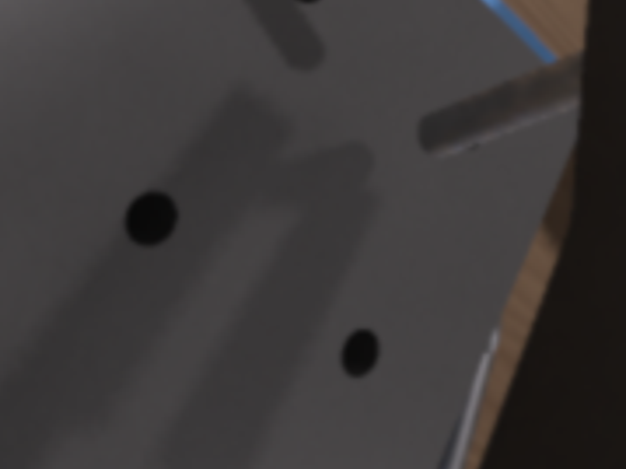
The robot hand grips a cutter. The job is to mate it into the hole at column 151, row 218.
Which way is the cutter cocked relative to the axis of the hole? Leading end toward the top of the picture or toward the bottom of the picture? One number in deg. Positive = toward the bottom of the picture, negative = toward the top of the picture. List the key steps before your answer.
Leading end at (432, 136)
10 mm back along its center line: (499, 110)
If it were straight, that would be at (502, 134)
The difference has a component of 24.9 px toward the top of the picture
At about 10.49 px/mm, that's 24.9 / 10.49 = 2.4 mm
Its tail end leans asin(2.4 / 10) = 14° that way, so its leading end points toward the bottom of the picture
=> +14
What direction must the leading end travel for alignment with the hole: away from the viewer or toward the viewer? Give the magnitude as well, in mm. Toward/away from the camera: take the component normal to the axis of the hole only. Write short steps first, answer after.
Leading end at (432, 136), hole at (151, 218)
Gap along the axis ≈ 9.2 mm
Pushed straight in, it lands at (374, 137)
Its miss has a component of 214.6 px away from the viewer
Scale that way ≈ 9.06 px/mm
Offset = 214.6 / 9.06 = 23.7 mm
=> 23.7 mm toward
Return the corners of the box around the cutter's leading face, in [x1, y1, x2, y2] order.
[418, 119, 446, 154]
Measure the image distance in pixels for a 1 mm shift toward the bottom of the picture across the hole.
11.7
